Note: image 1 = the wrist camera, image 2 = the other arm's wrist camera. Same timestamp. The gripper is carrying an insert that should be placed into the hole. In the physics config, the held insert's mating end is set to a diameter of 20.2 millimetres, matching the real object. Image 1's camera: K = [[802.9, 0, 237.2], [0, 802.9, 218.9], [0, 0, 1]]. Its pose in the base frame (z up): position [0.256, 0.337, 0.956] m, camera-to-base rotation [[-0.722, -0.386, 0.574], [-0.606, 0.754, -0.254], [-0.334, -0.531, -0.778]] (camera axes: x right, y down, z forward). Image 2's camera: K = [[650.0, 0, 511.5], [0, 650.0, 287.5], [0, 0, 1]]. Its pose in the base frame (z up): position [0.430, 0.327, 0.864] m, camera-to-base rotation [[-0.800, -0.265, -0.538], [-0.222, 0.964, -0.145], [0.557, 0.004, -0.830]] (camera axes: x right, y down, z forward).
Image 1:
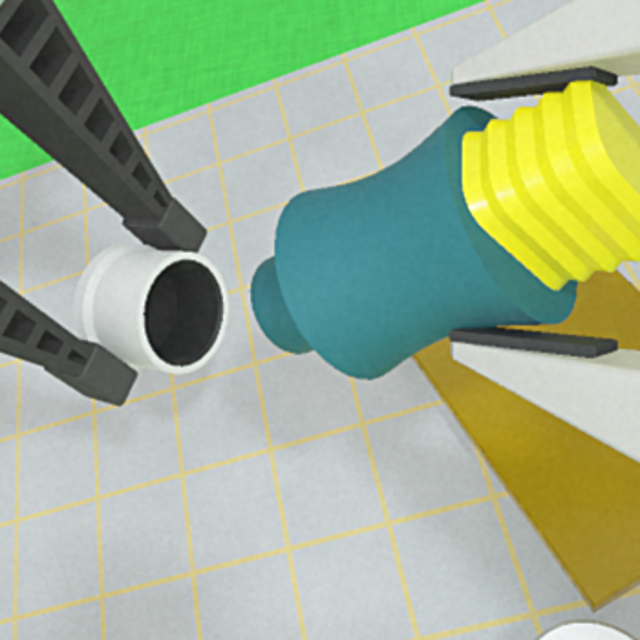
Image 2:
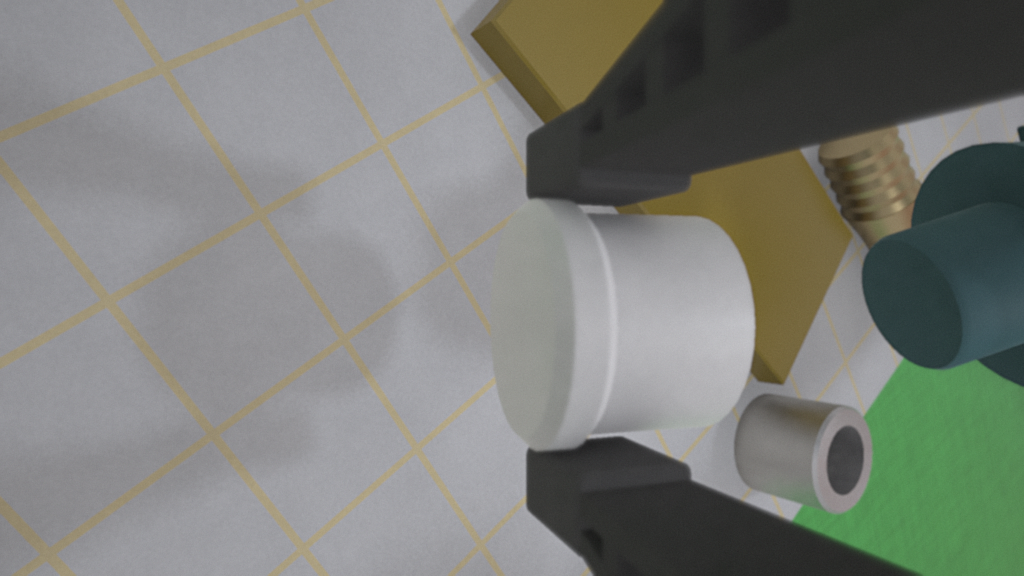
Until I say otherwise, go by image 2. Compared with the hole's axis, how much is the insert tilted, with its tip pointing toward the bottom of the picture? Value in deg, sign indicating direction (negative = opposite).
17

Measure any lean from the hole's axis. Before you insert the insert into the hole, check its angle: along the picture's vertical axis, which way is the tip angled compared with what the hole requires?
Down

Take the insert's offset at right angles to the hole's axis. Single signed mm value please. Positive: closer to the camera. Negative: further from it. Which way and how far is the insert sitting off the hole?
4.3

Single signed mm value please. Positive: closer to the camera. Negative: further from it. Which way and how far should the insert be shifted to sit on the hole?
-4.3

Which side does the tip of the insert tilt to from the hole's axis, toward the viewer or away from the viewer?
Away

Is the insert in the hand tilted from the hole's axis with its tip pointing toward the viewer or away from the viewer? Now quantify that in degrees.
Away, 13°
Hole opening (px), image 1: (185, 312)
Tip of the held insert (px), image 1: (285, 306)
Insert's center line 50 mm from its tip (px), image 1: (507, 214)
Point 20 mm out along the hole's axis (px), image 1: (248, 320)
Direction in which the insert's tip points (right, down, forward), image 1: [-0.67, 0.36, 0.64]
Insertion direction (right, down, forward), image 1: [-0.71, 0.00, 0.70]
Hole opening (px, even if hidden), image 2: (688, 321)
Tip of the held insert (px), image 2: (907, 304)
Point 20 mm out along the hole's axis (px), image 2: (812, 319)
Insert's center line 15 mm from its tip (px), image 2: (1001, 271)
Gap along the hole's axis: 32.4 mm
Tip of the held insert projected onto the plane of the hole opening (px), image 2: (706, 306)
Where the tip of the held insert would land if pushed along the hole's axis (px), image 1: (177, 295)

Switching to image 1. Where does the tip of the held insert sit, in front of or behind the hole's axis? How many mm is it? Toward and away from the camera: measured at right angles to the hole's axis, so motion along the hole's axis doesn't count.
In front, 2.9 mm
